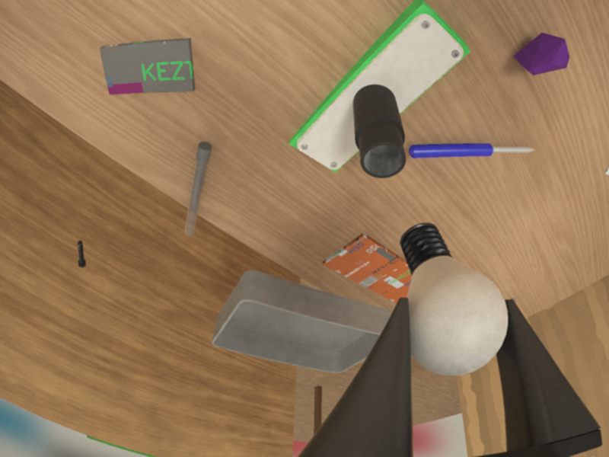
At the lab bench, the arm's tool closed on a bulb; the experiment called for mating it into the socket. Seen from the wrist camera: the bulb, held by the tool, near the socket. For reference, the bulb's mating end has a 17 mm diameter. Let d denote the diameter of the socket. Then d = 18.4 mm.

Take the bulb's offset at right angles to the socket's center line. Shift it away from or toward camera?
Toward
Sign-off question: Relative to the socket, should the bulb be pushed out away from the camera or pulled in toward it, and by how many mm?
In toward the camera, 5 mm
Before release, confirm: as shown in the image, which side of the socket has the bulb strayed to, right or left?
Right
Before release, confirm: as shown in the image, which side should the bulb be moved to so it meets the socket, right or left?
Left
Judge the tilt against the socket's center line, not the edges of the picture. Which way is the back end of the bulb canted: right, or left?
It's canted right.
